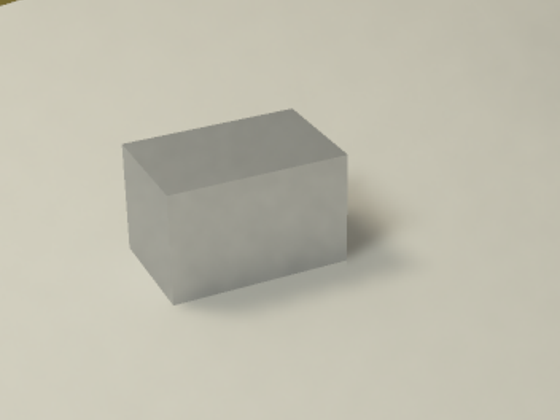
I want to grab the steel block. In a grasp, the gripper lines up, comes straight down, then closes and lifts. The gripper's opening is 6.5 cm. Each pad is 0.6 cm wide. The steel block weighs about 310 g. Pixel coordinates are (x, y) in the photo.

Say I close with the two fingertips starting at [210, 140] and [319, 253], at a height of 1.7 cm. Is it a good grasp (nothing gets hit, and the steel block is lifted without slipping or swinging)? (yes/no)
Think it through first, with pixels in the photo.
Way in: clear.
The fingers overlap it by 1.2 cm from their tips.
Width at the pads: 2.9 cm
Once gripped, the pads press on it head-on.
Weight: about 310 g
Center of mass: [235, 202], 0.6 cm horizontally from the middle of where it's gripped
The pads can hold that.
Answer: yes
